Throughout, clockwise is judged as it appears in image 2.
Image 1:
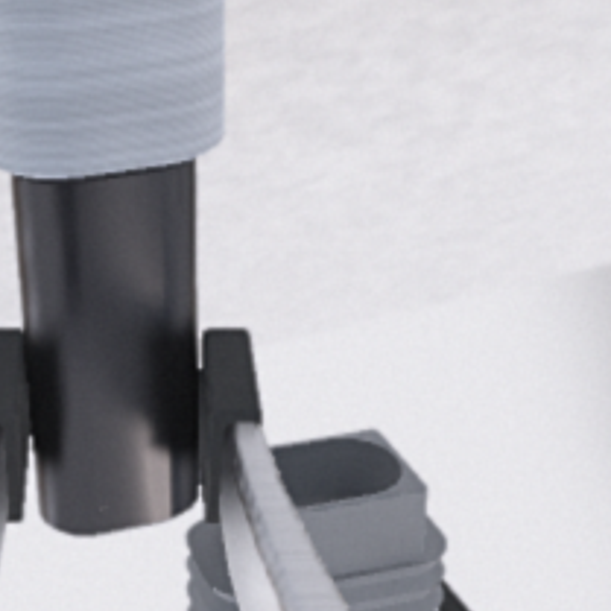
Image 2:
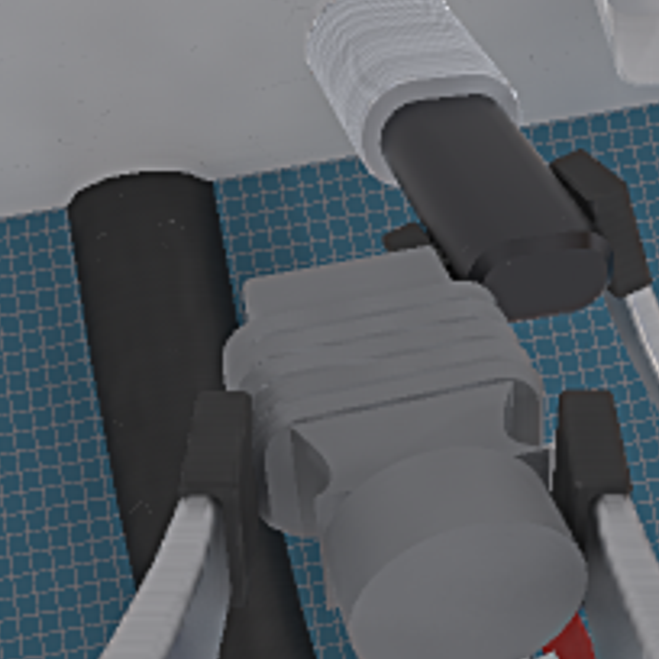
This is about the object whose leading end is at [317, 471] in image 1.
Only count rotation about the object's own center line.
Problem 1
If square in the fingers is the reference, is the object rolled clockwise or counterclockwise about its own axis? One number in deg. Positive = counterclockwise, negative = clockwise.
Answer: 3
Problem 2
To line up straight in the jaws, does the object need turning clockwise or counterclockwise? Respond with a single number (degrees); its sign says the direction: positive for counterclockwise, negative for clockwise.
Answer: -3
